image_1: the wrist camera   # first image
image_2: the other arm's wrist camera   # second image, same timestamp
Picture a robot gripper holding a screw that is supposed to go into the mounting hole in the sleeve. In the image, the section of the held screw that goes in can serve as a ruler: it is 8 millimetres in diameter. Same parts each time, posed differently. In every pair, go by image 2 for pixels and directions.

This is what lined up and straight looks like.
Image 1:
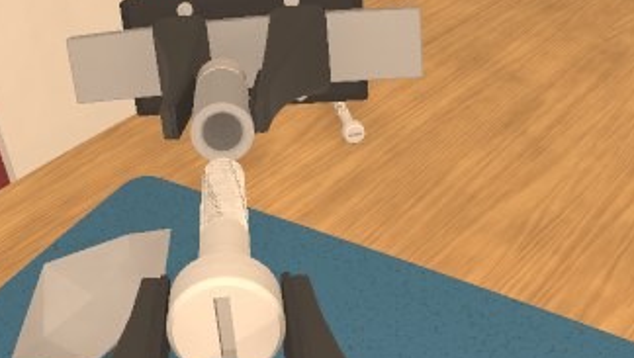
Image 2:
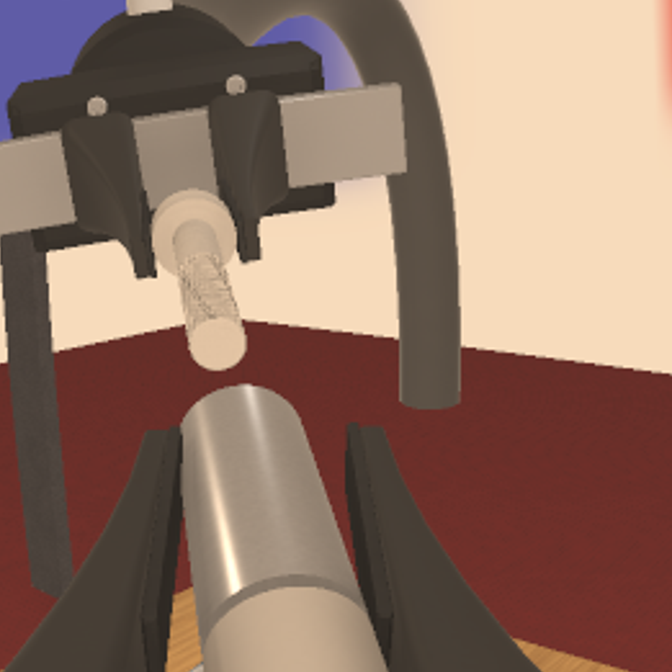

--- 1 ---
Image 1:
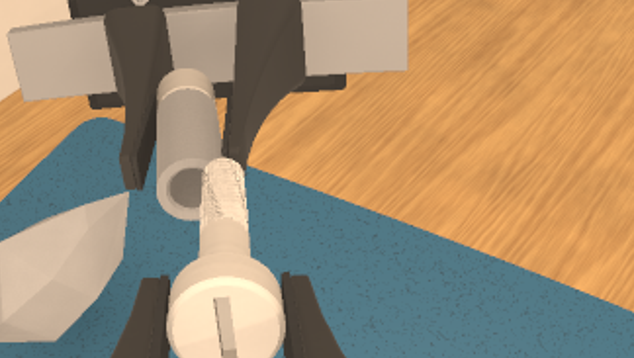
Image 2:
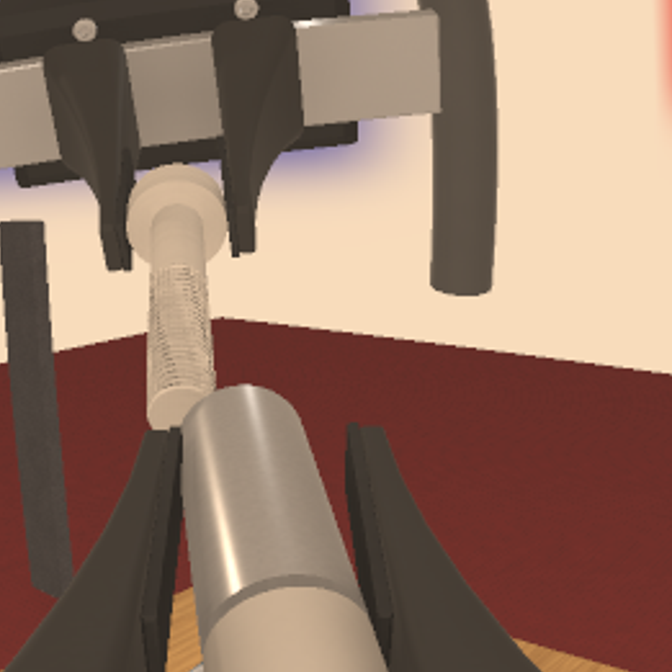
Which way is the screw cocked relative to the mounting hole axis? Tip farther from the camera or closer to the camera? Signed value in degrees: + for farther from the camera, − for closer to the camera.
9

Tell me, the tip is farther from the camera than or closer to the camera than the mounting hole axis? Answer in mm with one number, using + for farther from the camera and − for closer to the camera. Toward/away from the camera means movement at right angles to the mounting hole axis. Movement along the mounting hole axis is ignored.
-3.8
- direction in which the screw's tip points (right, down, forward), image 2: [0.08, 0.58, -0.81]

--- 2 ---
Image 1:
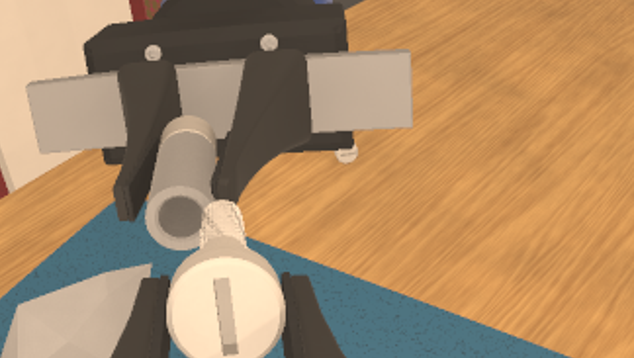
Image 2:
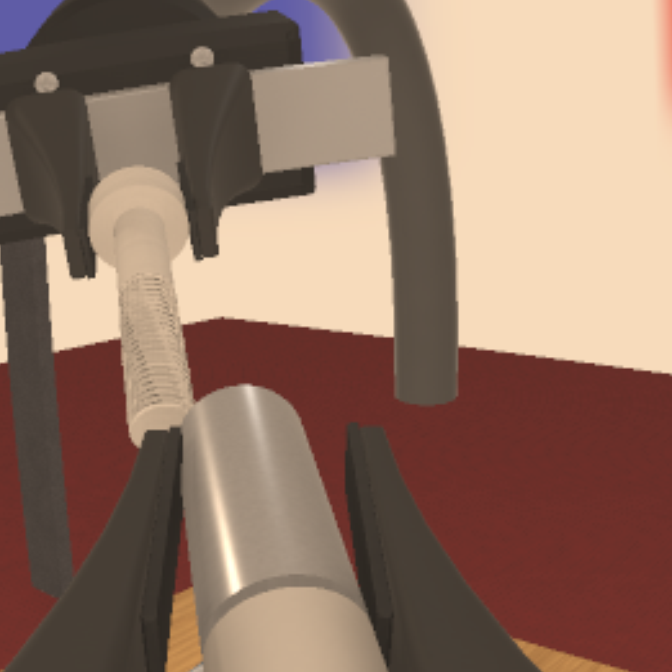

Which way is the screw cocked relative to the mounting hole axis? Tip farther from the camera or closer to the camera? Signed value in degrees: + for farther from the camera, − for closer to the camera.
12

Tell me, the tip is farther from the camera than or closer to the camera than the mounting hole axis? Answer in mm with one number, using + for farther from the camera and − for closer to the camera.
-1.2
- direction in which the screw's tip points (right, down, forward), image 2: [0.15, 0.61, -0.78]

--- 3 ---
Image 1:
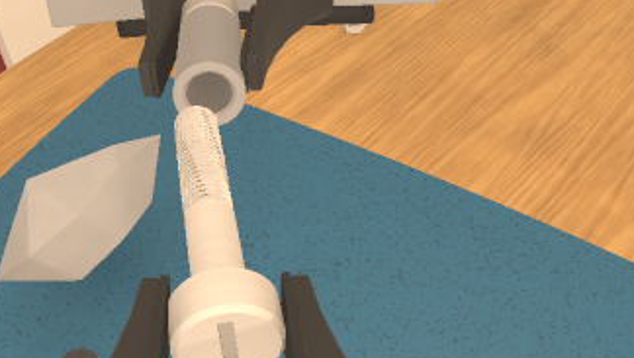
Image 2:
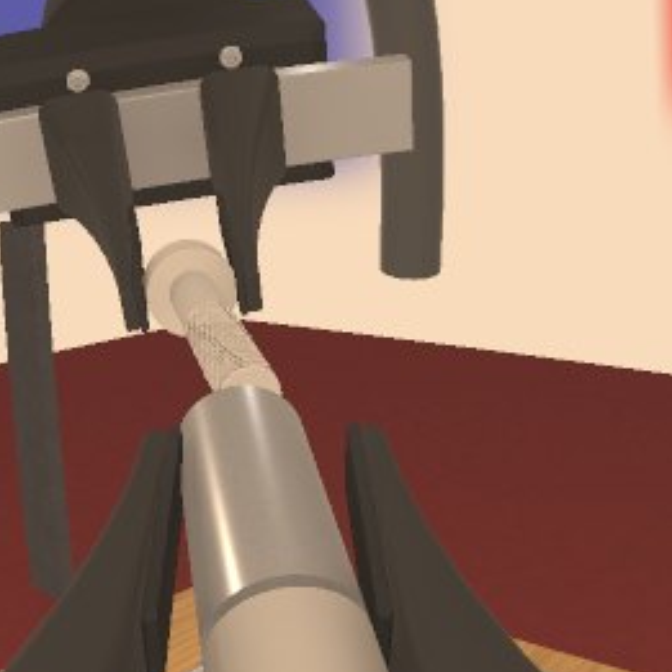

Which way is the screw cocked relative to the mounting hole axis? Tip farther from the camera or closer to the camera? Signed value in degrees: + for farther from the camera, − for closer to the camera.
-4

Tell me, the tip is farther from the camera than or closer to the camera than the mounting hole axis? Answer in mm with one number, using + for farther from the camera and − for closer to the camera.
0.6
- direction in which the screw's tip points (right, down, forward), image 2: [0.21, 0.35, -0.91]

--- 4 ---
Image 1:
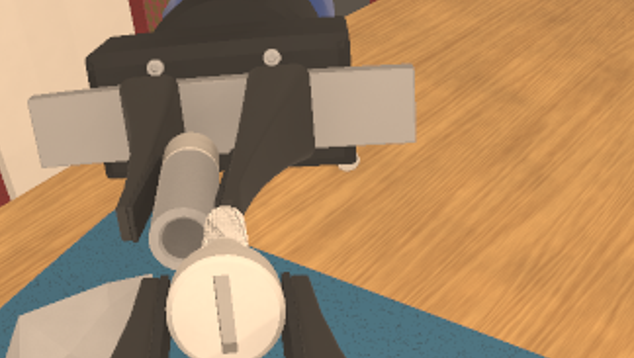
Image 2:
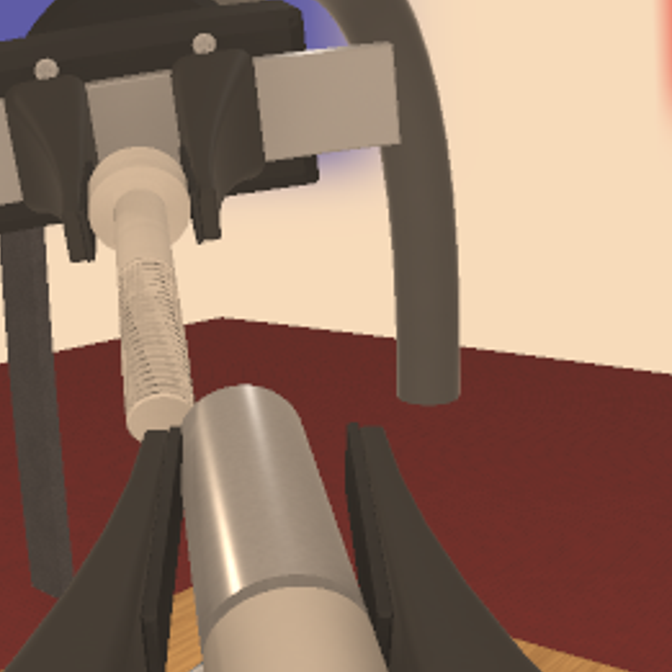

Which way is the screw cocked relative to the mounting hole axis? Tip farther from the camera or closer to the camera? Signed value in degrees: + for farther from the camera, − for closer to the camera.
14

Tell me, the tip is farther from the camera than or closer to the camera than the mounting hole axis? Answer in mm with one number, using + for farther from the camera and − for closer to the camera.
-3.6
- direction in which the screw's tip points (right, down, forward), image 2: [0.15, 0.63, -0.76]
